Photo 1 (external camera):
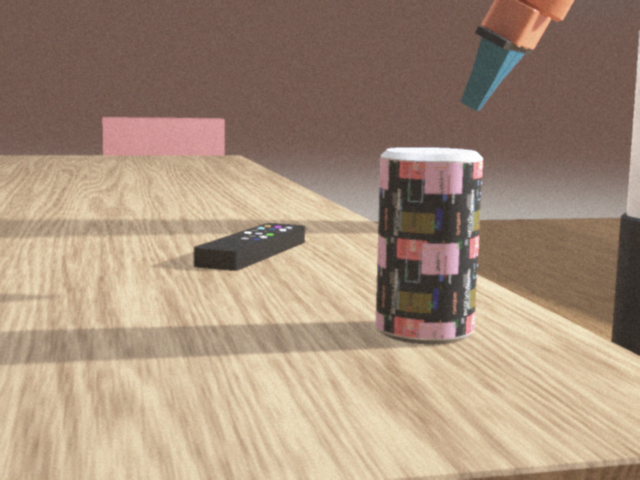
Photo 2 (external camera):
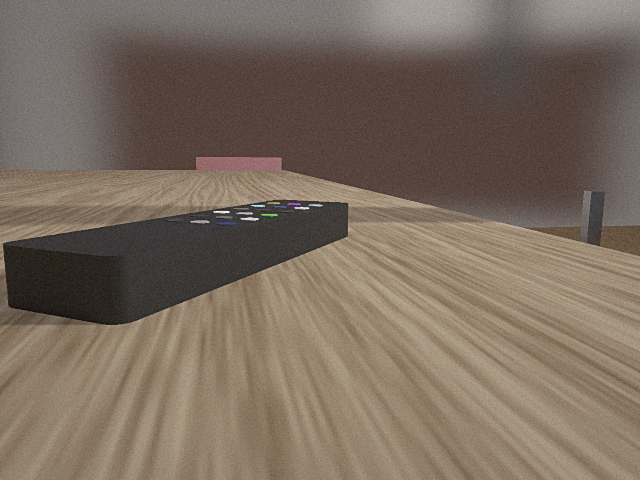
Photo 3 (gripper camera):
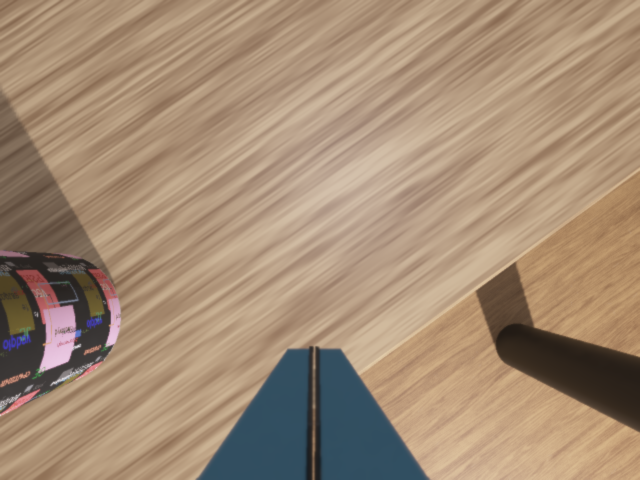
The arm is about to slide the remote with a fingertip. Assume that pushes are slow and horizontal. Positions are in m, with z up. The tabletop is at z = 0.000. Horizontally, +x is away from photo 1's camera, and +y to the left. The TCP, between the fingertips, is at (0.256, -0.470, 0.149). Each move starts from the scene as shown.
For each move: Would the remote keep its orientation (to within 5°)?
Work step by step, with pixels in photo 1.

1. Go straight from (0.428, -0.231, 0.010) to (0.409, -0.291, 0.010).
Center of mass: (253, 244)
Path: (194, 239) to (253, 243)
The line of the push goes through the center of mass.
That leaves almost no lever to turn it.
Answer: Yes.

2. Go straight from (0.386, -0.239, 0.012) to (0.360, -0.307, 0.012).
Center of mass: (253, 244)
Path: (197, 244) to (266, 250)
Looking along the push, its line passes 0.039 m right of the center of mass.
Pushing on the right turns it counterclockwise.
Answer: No.

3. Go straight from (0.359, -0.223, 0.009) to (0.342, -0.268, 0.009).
Center of mass: (253, 244)
Path: (176, 252) to (222, 256)
Looking along the push, its line passes 0.070 m right of the center of mass.
Pushing on the right turns it counterclockwise.
Answer: No.

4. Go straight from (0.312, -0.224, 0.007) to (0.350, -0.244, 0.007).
Center of mass: (253, 244)
Path: (168, 264) to (197, 256)
Looking along the push, its line passes 0.014 m left of the center of mass.
The fingertip meets that side 44° from head-on, so it slides along it, and the force ends up near the center of mass.
Answer: Yes.

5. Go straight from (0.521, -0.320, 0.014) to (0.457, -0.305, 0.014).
Center of mass: (253, 244)
Path: (287, 223) to (270, 232)
Looking along the push, its line passes 0.002 m left of the center of mass.
That leaves almost no lever to turn it.
Answer: Yes.
